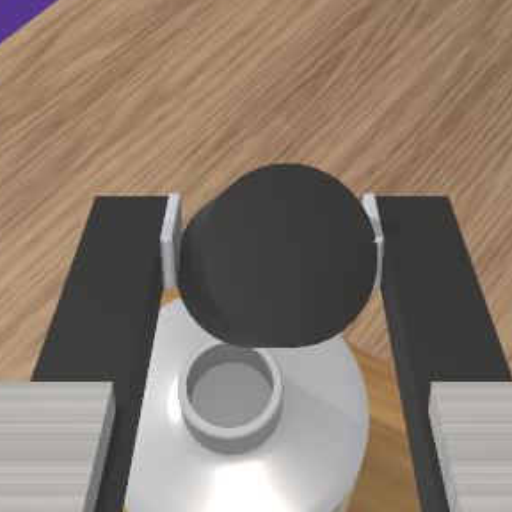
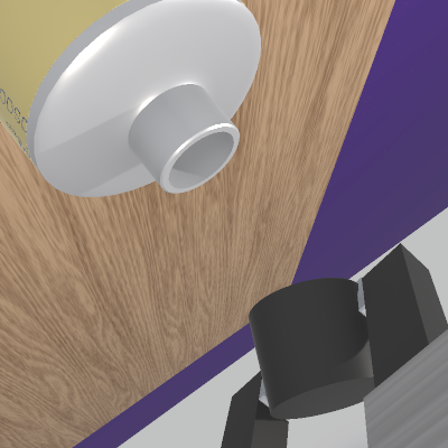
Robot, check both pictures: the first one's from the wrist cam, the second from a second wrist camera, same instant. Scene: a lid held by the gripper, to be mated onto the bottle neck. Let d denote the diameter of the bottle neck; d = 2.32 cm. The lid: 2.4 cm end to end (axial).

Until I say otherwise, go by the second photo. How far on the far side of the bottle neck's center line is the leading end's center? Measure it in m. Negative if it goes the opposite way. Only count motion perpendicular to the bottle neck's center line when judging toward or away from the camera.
0.0090
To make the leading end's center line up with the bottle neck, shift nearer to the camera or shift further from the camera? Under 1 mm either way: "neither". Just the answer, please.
nearer
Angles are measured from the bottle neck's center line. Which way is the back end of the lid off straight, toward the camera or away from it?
Toward the camera, by 13.8°.
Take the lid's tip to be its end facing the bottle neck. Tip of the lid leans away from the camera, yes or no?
Yes
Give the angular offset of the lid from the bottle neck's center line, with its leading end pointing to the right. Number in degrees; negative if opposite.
22.1
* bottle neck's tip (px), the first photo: x=229, y=384
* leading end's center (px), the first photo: x=252, y=267
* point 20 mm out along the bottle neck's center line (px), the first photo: x=225, y=350
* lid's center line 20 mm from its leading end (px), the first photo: x=284, y=256
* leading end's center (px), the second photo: x=305, y=304
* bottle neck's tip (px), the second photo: x=202, y=161
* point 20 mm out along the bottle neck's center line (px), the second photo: x=252, y=222
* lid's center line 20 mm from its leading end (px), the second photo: x=326, y=381
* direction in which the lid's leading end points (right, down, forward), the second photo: [-0.26, -0.90, 0.36]
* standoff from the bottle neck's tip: 0.0417 m
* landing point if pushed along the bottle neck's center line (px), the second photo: x=203, y=180
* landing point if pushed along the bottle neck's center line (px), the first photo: x=256, y=351
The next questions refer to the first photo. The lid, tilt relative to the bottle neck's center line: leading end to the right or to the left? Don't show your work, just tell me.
left
